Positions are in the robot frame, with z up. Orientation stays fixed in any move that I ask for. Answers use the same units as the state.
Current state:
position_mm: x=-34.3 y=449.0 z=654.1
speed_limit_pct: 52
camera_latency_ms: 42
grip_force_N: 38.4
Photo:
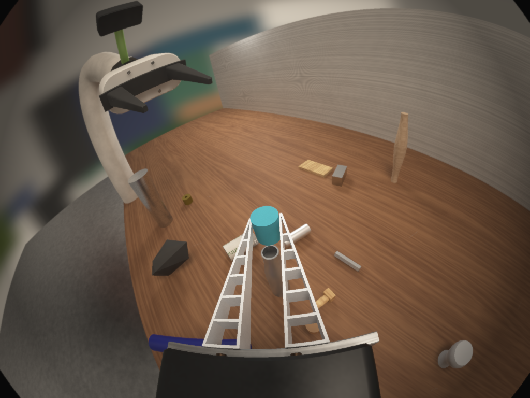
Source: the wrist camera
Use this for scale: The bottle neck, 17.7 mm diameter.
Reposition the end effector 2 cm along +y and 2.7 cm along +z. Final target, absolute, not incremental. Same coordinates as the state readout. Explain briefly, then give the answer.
Now at x=-34.3 y=449.0 z=654.1
Move by x=0.0 y=20.0 z=27.0
x: -34.3 + 0.0 = -34.3
y: 449.0 + 20.0 = 469.0
z: 654.1 + 27.0 = 681.1
Final answer: x=-34.3 y=469.0 z=681.1

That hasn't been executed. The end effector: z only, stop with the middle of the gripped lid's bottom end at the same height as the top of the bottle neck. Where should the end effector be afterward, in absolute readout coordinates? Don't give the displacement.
x=-34.3 y=449.0 z=629.2
